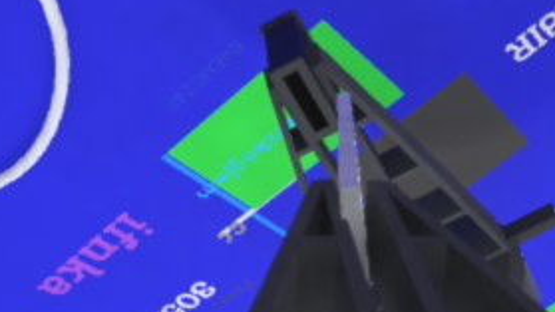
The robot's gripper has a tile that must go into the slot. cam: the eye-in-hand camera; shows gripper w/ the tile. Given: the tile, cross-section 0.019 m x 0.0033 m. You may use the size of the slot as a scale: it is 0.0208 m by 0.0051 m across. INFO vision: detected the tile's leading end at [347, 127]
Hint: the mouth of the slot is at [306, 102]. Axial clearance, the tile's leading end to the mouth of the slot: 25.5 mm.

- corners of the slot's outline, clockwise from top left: [281, 77], [297, 69], [330, 125], [315, 133]
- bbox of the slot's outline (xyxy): [281, 69, 330, 133]
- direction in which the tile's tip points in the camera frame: [0.11, -0.25, 0.96]
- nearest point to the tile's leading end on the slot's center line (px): [313, 139]
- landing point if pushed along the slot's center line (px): [337, 90]
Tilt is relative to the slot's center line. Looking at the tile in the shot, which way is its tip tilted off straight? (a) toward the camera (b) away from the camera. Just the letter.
b
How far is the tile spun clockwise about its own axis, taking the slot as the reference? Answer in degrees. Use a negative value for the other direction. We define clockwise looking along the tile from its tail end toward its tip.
21
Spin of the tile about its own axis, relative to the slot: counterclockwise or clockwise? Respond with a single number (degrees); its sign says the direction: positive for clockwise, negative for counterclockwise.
21
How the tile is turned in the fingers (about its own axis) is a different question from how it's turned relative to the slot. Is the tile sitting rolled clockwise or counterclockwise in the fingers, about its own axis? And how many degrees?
counterclockwise, 9°
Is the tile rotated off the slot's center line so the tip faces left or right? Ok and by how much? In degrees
right, 3°
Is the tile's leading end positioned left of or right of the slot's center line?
right
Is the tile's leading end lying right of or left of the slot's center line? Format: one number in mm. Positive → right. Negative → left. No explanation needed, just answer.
9.7
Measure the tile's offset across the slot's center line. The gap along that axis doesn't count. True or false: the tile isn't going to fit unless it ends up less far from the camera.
False
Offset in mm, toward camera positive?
1.3 mm
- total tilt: 15°
